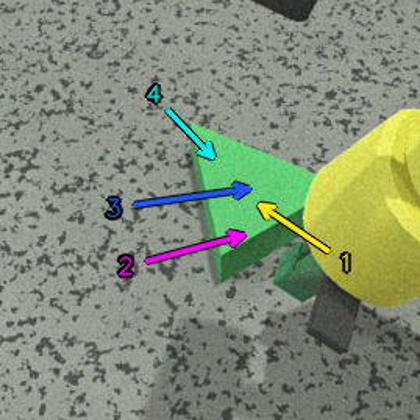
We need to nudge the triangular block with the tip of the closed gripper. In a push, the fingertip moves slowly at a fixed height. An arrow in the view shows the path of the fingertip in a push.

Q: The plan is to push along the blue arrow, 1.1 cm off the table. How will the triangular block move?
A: It slides, and turns clockwise by about 30° (seen from above).
